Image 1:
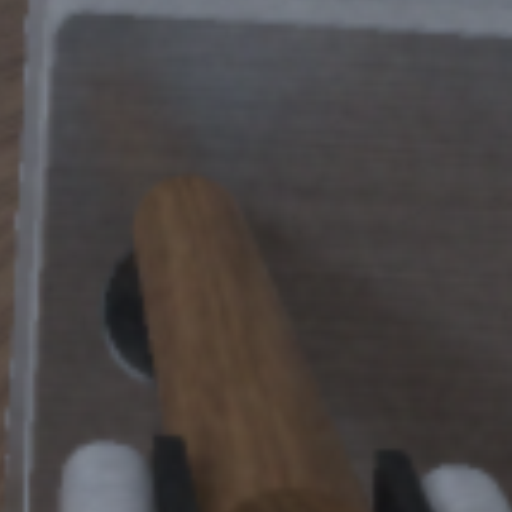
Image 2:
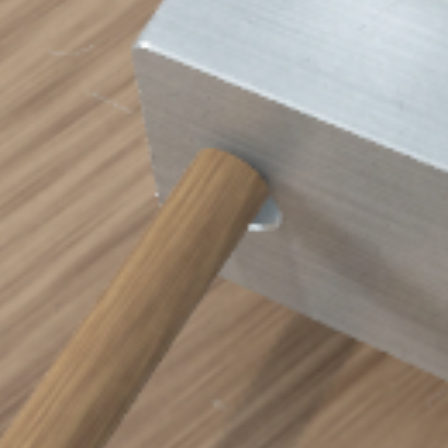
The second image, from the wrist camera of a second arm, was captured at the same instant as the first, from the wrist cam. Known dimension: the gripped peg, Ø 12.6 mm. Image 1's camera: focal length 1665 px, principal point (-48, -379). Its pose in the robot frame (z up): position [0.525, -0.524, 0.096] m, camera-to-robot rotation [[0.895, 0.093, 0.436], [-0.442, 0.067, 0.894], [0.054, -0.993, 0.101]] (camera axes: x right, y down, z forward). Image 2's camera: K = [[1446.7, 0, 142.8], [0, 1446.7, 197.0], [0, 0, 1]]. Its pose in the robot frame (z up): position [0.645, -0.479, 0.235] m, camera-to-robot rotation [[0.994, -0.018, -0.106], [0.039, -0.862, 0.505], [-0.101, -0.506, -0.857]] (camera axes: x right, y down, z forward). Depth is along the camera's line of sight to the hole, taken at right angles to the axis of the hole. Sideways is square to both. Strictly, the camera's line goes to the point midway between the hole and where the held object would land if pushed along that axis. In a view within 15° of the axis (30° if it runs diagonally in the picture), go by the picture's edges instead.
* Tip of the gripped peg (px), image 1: (189, 233)
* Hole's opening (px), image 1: (175, 312)
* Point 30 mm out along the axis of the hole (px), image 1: (209, 411)
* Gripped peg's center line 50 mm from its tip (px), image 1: (237, 394)
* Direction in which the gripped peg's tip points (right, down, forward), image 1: [0.06, 0.10, 0.99]
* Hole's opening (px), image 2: (233, 197)
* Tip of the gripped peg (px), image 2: (232, 176)
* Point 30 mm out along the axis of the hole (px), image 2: (136, 353)
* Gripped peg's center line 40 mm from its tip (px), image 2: (87, 391)
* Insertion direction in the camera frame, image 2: [0.50, -0.77, 0.40]
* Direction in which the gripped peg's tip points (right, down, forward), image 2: [0.53, -0.76, 0.38]
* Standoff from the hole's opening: 1.2 mm
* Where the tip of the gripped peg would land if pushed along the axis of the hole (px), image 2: (236, 169)
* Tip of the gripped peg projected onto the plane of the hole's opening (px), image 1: (188, 230)
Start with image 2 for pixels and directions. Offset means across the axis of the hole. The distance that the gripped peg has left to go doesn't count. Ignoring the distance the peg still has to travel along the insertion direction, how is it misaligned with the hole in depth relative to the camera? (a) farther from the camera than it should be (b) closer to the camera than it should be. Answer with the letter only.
b
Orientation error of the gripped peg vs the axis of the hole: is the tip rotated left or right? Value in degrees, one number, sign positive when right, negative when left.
2
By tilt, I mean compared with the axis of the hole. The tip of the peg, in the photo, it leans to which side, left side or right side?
right
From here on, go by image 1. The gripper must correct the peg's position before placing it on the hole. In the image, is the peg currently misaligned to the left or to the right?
To the right
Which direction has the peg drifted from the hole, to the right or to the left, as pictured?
It has drifted to the right.
